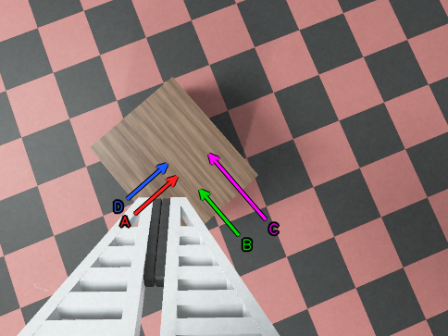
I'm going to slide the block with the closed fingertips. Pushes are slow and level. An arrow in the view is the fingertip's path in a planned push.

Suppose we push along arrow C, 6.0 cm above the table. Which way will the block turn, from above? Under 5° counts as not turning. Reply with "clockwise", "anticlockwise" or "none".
anticlockwise
